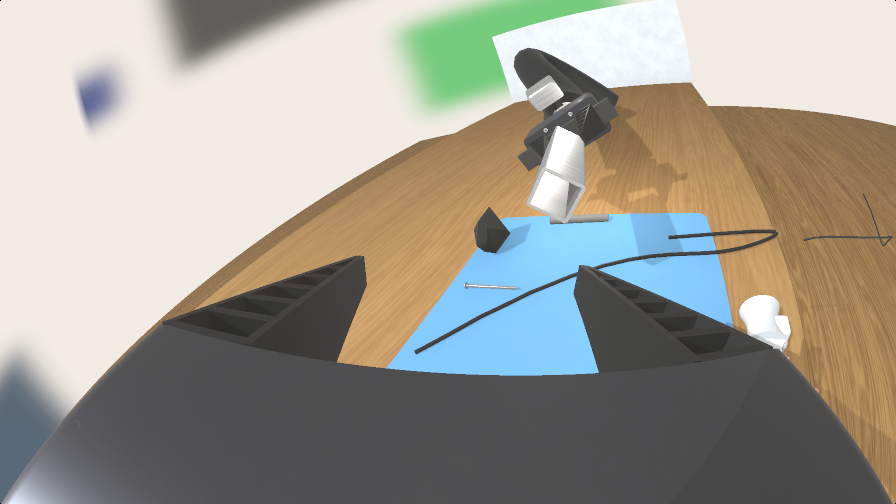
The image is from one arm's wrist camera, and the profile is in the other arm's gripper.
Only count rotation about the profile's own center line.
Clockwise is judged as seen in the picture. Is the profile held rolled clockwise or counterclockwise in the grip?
counterclockwise
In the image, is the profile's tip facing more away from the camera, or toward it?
toward
